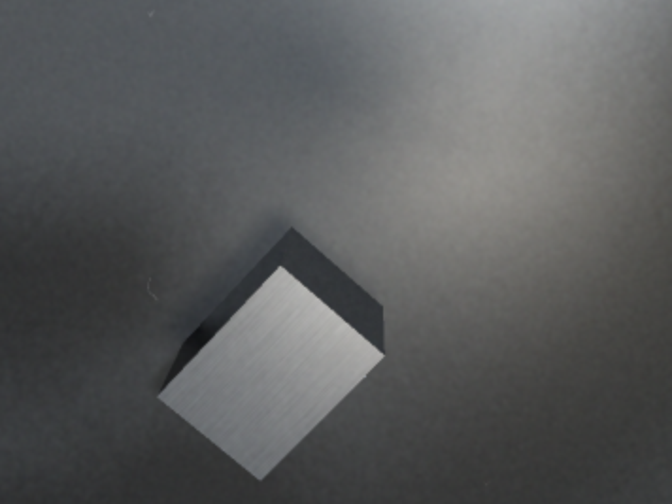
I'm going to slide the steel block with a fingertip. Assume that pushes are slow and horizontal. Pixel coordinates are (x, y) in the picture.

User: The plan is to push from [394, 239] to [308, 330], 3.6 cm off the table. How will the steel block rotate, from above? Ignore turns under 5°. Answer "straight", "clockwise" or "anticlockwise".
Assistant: straight
